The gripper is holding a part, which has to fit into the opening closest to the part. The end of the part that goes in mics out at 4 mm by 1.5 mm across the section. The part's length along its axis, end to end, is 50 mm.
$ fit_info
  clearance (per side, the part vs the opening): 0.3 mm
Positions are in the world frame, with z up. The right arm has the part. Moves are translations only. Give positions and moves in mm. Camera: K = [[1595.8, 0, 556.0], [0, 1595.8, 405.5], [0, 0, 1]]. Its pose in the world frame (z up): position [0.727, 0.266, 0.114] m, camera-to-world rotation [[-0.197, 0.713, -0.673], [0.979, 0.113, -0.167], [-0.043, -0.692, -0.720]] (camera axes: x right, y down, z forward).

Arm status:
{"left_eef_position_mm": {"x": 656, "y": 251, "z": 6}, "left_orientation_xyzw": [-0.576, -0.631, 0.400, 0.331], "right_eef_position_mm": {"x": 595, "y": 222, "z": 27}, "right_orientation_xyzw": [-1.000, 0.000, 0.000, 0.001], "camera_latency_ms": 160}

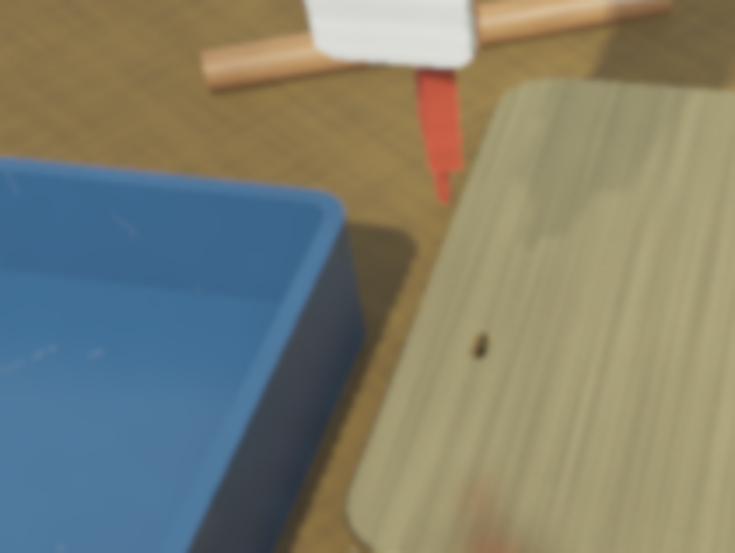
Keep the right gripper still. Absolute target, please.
{"x": 595, "y": 222, "z": 27}
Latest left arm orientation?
[-0.576, -0.631, 0.400, 0.331]
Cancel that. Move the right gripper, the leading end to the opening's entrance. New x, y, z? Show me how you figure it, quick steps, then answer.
Now at {"x": 595, "y": 222, "z": 27}
Move by {"x": -1, "y": 2, "z": -24}
x: 595 - 1 = 594
y: 222 + 2 = 224
z: 27 - 24 = 3
Answer: {"x": 594, "y": 224, "z": 3}
